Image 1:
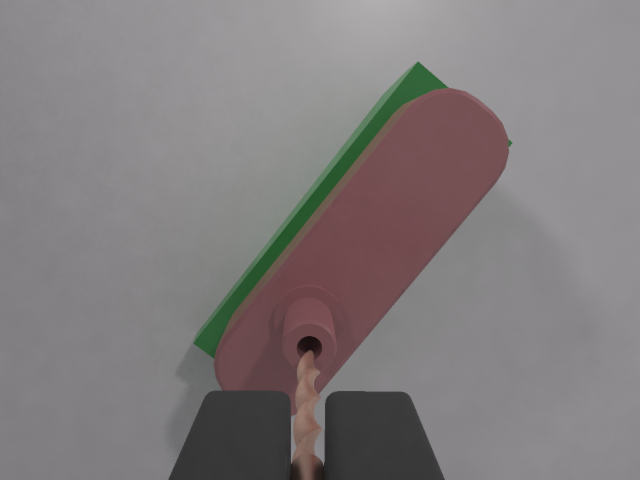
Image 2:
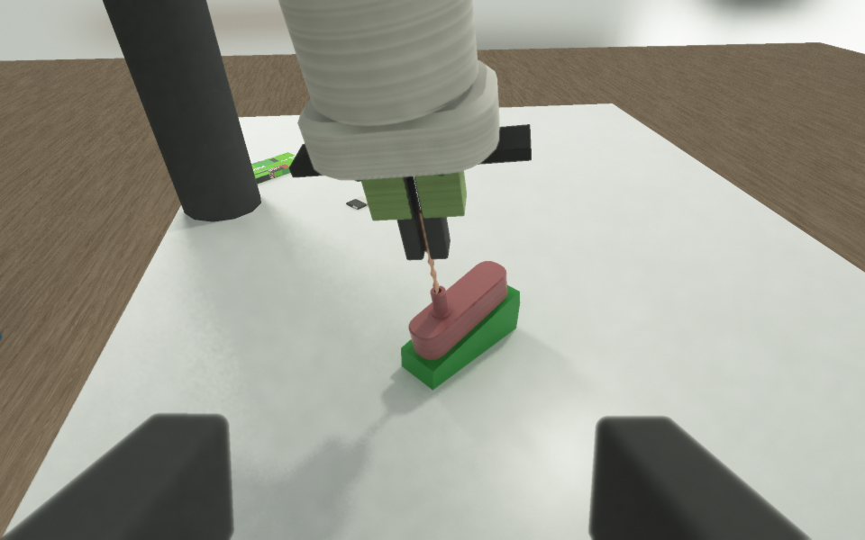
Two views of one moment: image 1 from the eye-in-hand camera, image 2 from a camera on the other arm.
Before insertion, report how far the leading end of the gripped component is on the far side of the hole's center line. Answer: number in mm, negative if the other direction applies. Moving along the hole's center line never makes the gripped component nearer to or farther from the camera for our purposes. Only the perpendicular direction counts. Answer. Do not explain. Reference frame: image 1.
+1.8
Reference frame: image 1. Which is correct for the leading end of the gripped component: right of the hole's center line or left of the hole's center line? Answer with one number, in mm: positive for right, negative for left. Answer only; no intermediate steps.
-0.2
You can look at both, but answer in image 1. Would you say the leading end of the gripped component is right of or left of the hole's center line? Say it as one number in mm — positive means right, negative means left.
-0.2
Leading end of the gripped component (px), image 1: [308, 360]
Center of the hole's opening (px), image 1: [309, 348]
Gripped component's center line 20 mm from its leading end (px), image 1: [307, 420]
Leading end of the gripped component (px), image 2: [437, 292]
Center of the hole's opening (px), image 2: [437, 290]
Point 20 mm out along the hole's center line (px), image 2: [432, 264]
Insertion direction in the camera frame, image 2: [0.15, 0.71, 0.69]
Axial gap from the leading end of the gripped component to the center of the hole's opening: 0.5 mm
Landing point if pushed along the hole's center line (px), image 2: [437, 293]
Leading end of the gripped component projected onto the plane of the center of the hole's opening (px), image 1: [308, 359]
